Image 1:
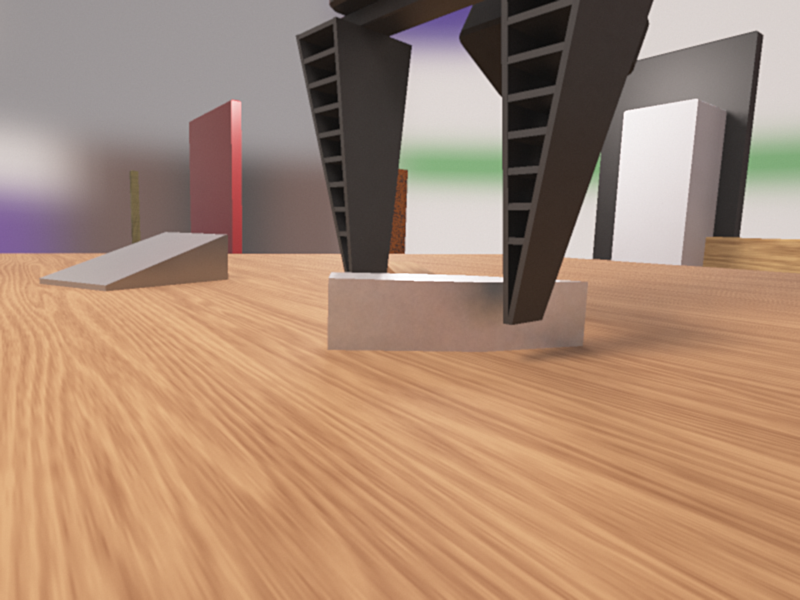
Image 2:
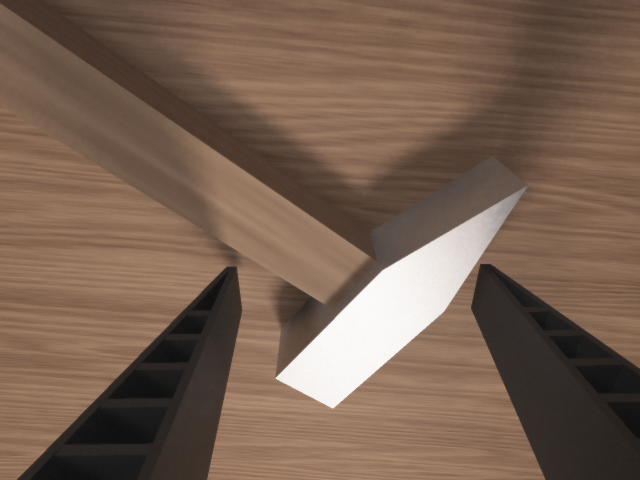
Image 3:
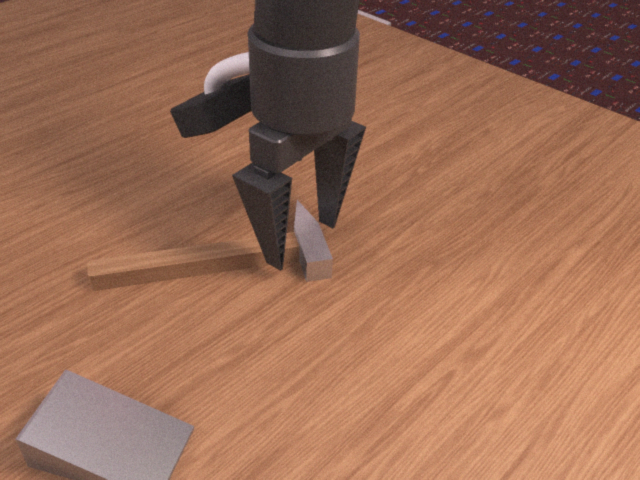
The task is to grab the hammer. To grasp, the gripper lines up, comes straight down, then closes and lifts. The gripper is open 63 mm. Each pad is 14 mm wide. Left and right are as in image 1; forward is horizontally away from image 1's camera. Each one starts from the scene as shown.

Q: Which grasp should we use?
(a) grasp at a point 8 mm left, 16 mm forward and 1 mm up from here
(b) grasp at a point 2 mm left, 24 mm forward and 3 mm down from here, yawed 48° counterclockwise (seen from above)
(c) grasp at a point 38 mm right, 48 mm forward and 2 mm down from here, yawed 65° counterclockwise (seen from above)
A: (b)
